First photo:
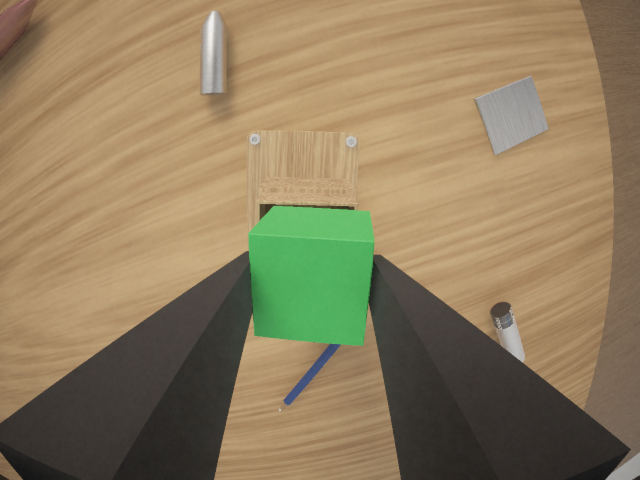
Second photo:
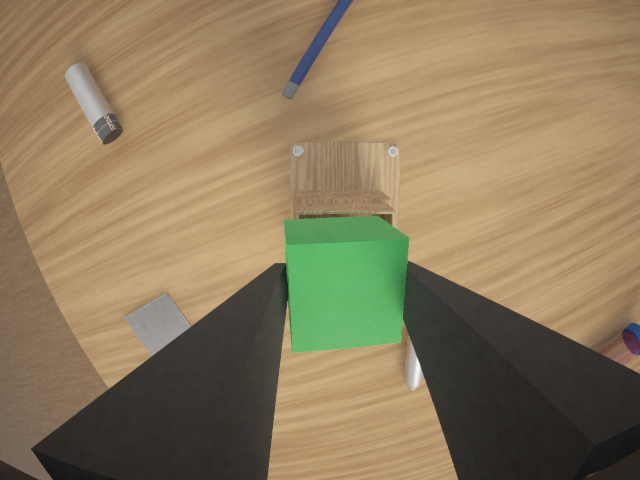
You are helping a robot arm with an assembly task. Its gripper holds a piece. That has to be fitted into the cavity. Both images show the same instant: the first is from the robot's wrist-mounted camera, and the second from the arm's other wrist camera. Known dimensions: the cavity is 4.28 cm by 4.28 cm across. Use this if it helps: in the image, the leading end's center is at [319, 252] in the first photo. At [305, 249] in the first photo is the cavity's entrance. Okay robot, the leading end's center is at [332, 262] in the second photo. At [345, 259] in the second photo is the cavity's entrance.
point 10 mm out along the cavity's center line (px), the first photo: [305, 257]
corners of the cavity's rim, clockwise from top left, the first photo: [259, 203], [354, 206], [348, 291], [261, 289]
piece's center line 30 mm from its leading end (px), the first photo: [311, 282]
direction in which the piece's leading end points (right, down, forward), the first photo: [0.11, -0.32, 0.94]
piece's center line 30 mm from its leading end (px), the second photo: [344, 288]
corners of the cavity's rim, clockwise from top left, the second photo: [298, 214], [392, 214], [387, 299], [301, 300]
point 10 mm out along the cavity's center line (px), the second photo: [346, 266]
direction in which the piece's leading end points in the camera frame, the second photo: [-0.11, -0.25, 0.96]
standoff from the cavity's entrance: 4.2 mm
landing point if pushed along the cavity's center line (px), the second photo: [331, 259]
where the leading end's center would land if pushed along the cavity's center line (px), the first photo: [319, 249]
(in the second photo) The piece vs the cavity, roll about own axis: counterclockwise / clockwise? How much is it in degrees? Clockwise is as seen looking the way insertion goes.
counterclockwise, 0.4 deg
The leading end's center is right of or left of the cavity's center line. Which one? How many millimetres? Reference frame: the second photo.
left, 6.4 mm
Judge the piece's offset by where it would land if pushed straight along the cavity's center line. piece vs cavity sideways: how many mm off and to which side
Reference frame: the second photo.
6.4 mm, left
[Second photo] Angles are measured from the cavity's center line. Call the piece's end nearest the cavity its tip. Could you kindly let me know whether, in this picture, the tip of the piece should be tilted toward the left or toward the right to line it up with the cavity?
The tip should be tilted toward the right.
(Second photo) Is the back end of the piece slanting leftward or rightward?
It slants rightward.
